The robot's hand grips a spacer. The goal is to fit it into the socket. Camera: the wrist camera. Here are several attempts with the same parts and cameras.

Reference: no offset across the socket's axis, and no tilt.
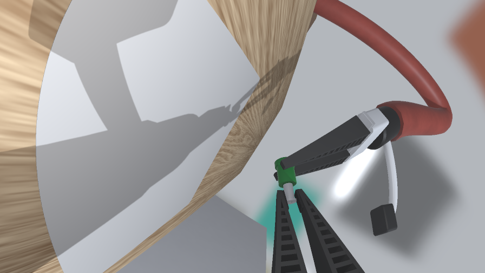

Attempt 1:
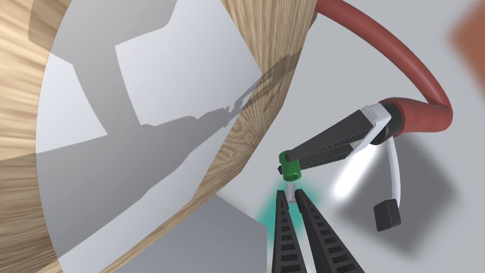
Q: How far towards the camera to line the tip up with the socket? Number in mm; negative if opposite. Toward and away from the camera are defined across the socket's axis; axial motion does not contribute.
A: 4.2
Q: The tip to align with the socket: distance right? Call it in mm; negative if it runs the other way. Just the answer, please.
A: 2.9
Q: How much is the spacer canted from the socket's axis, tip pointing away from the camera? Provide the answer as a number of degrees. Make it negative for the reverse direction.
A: -1
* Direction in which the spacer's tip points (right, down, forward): [0.15, -0.81, 0.56]

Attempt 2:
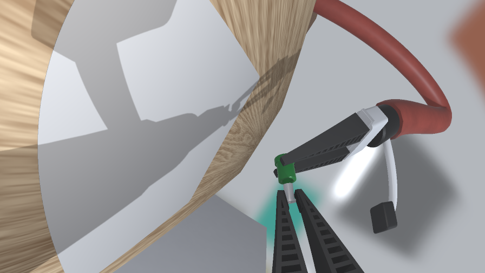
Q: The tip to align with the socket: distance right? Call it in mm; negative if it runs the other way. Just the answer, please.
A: 0.1
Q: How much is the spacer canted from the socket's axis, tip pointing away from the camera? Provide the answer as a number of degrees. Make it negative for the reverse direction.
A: -6
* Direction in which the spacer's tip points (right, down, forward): [-0.01, -0.84, 0.54]

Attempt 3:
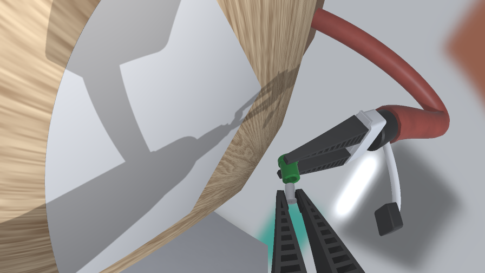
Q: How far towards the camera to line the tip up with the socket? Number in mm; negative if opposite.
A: 1.3
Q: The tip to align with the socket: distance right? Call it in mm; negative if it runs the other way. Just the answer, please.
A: 2.4
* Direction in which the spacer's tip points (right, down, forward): [0.11, -0.72, 0.68]

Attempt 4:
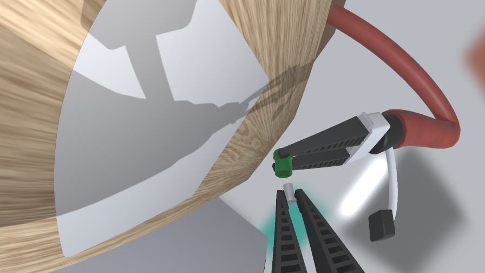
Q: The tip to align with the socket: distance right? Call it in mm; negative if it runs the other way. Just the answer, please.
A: -3.4
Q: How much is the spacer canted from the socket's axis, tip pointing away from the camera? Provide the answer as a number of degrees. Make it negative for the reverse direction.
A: -4
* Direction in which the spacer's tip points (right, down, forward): [-0.01, -0.78, 0.63]
